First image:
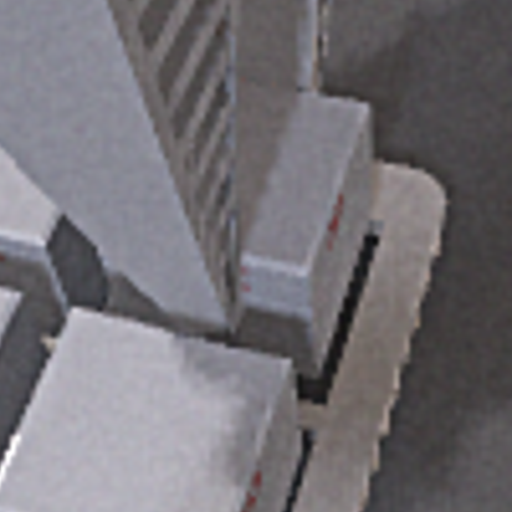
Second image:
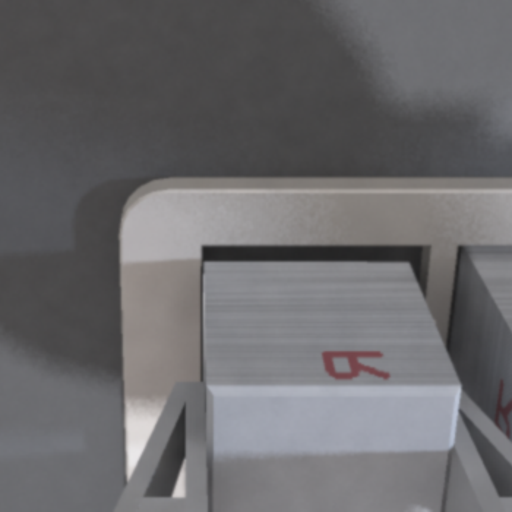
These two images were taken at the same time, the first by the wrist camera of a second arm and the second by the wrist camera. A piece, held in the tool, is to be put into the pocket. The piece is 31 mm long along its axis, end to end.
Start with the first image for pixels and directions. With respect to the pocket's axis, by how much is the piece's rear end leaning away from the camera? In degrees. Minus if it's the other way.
0
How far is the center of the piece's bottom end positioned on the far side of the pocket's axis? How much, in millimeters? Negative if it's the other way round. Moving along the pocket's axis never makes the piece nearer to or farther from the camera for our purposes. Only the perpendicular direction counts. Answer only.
+2
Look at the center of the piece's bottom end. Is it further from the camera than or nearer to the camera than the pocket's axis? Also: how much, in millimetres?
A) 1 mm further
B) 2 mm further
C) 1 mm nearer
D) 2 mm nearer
B
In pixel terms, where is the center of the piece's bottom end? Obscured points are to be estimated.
[251, 276]
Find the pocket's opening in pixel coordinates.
[250, 285]
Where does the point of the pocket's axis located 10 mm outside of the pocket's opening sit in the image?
[245, 251]
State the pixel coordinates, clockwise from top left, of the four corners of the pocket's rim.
[185, 179], [385, 221], [326, 406], [109, 352]
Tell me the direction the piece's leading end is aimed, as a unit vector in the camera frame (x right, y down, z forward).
[0.01, 0.57, 0.82]
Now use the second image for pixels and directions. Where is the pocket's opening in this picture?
[310, 341]
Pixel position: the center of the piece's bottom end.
[301, 343]
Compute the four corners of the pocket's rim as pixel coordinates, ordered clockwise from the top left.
[200, 244], [431, 244], [411, 429], [199, 429]
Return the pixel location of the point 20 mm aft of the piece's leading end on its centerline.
[317, 431]
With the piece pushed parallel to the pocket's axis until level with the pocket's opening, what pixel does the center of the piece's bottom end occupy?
[300, 342]
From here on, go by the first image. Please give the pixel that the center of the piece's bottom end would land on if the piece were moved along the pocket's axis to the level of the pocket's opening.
[251, 277]
